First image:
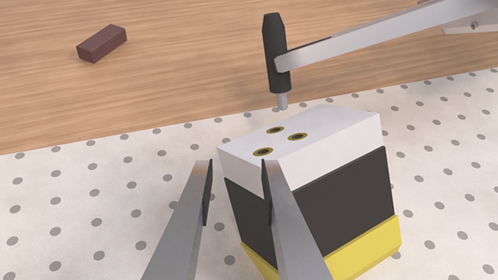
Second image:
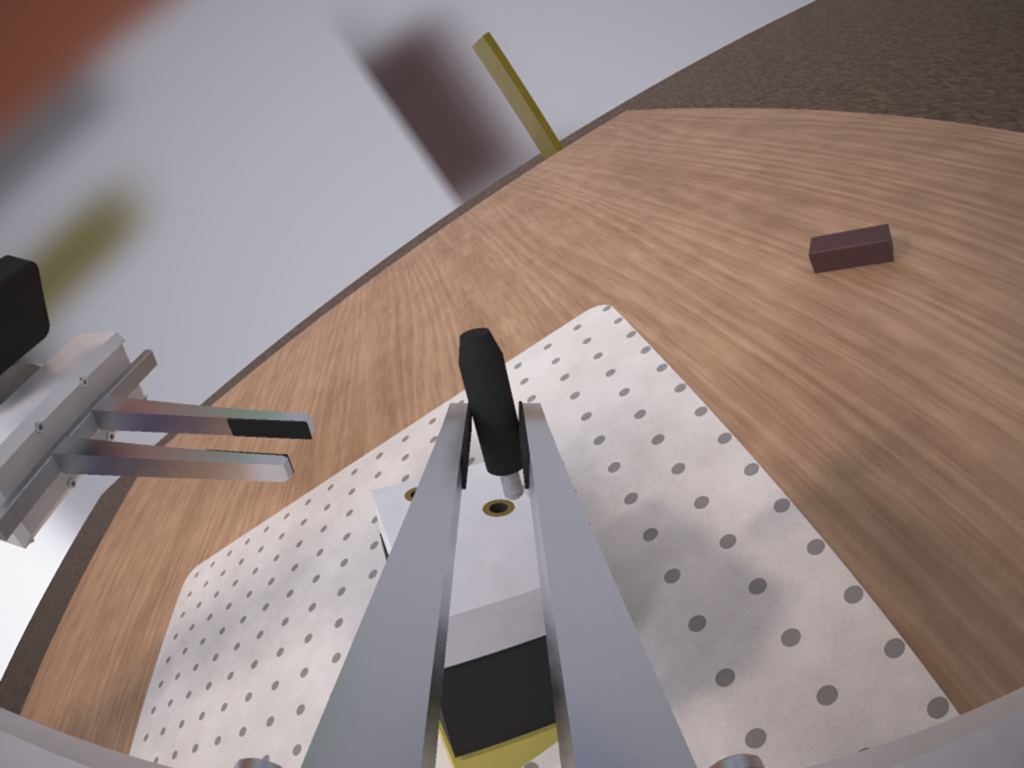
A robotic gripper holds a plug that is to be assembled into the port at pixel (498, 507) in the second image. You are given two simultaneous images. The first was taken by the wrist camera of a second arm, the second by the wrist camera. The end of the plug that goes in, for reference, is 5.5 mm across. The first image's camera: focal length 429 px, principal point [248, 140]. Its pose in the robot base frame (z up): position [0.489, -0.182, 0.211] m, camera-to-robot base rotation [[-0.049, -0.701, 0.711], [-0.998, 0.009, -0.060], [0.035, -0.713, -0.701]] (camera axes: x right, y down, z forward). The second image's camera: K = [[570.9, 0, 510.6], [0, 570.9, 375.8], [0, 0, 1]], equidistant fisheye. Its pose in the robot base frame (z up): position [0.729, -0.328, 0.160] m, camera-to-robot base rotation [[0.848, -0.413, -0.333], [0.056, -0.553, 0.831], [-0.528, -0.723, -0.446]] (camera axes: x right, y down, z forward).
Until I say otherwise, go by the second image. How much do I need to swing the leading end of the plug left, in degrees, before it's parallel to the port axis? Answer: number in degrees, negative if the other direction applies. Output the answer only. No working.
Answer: 7

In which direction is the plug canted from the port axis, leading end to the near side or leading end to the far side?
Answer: far side

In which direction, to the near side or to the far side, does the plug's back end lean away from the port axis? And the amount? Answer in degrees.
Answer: near side, 4 degrees

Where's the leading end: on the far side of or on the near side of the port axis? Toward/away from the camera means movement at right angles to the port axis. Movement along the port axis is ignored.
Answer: near side
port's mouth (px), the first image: [275, 130]
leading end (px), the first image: [283, 109]
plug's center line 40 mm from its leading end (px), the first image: [273, 34]
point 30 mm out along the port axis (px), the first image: [262, 74]
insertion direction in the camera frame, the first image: [0.23, 0.92, 0.32]
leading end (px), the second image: [514, 495]
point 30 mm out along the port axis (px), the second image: [488, 417]
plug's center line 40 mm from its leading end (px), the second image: [483, 368]
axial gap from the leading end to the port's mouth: 8.3 mm
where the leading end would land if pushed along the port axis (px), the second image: [517, 519]
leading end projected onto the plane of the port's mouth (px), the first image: [286, 123]

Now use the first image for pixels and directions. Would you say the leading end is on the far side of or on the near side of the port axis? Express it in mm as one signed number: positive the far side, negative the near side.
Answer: 6.5

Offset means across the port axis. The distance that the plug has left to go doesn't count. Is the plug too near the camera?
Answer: No

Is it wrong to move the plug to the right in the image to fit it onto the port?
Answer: Yes
